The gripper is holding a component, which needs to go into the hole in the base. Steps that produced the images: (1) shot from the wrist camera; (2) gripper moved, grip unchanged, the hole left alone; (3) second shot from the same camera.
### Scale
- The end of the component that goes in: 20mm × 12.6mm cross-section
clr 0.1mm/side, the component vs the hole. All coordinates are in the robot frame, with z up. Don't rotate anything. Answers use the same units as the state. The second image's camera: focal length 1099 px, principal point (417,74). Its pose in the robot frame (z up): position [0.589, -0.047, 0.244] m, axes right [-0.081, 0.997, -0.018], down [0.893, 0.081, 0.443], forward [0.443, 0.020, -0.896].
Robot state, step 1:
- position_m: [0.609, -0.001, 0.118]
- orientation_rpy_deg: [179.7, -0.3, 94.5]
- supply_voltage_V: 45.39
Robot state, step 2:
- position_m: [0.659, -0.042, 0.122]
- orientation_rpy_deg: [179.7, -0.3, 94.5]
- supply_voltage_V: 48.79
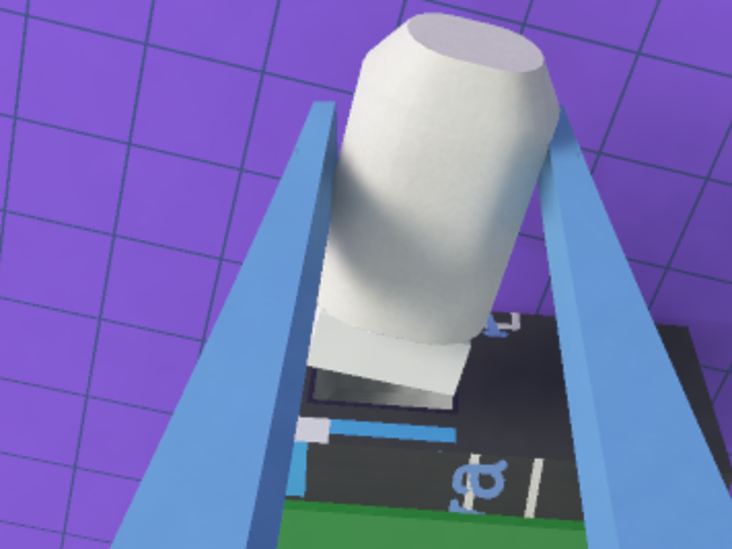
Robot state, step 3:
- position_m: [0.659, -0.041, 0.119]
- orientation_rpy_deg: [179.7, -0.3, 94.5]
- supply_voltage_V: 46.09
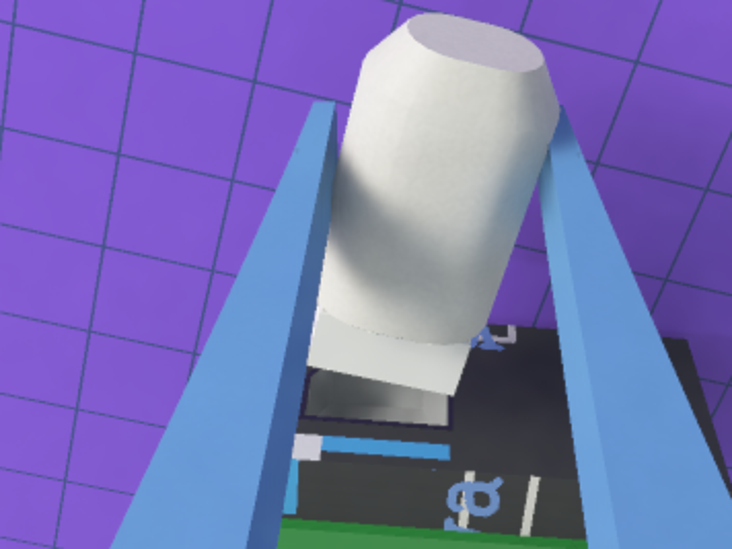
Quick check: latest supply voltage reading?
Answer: 46.09 V

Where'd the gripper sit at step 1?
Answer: [0.609, -0.001, 0.118]

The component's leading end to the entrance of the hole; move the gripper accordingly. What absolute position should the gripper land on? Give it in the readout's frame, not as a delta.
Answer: [0.672, -0.041, 0.112]

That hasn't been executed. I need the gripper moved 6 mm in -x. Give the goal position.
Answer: [0.653, -0.041, 0.119]
